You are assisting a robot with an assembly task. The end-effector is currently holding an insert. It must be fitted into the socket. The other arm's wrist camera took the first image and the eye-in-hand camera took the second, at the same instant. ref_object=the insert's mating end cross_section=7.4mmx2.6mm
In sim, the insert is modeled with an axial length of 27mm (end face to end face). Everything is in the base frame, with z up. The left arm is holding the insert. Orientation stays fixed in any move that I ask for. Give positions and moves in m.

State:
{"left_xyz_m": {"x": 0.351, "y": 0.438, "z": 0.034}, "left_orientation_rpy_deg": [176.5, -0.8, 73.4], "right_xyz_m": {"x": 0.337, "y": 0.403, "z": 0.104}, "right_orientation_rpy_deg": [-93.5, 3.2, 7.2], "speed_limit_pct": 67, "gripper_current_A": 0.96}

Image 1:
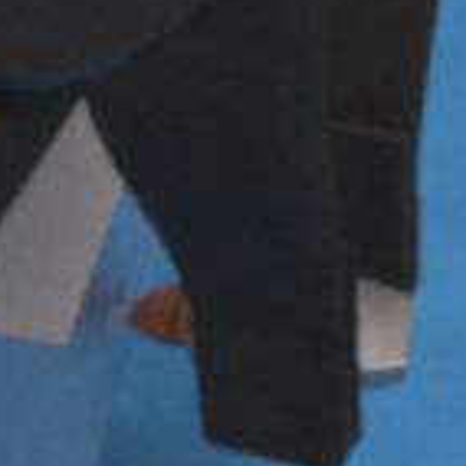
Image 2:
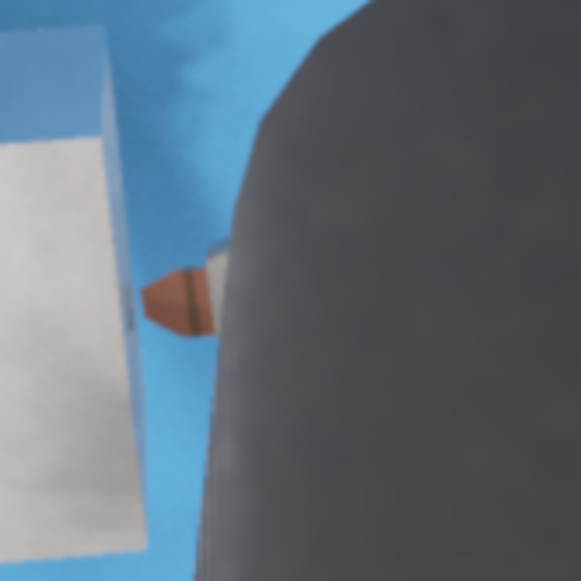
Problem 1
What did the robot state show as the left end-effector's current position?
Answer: {"x": 0.351, "y": 0.438, "z": 0.034}
